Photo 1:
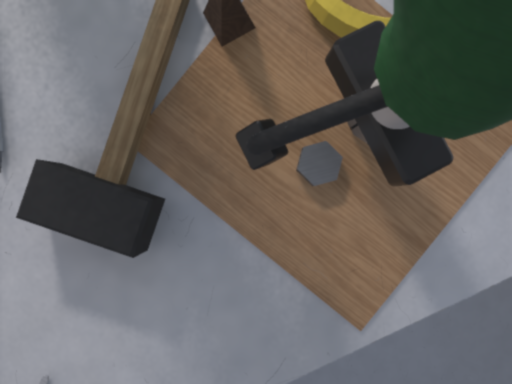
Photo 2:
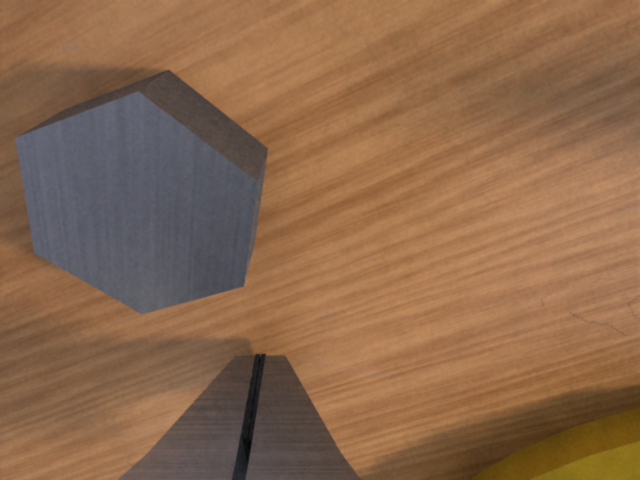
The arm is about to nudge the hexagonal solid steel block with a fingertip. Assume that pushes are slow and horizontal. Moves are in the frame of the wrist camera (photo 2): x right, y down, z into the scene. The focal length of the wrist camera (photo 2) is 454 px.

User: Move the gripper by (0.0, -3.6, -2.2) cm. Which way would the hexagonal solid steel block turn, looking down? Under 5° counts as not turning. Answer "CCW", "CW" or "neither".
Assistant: CCW

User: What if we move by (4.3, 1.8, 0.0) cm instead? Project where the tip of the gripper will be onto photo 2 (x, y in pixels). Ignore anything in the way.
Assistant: (441, 449)

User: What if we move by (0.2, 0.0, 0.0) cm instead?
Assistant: (271, 375)
